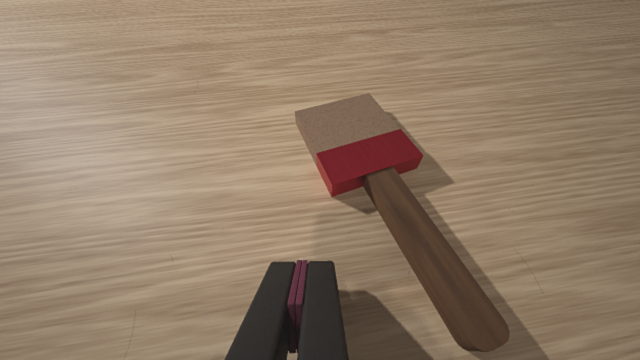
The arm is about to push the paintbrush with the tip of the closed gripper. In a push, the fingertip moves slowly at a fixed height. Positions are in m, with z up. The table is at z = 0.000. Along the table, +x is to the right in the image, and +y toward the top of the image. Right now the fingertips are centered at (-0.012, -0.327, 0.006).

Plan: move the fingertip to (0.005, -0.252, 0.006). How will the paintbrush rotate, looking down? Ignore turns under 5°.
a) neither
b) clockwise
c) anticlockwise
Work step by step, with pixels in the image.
The push goes from (302, 277) to (332, 156).
In the image, it goes mostly up.
The center of mass is at (371, 166).
The push's line passes left of the center of mass.
Pushing up, left of the center of mass, turns it clockwise.
Answer: b

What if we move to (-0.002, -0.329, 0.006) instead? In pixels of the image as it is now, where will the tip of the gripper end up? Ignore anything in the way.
(322, 281)

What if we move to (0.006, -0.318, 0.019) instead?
(341, 247)

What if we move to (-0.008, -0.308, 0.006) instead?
(311, 239)
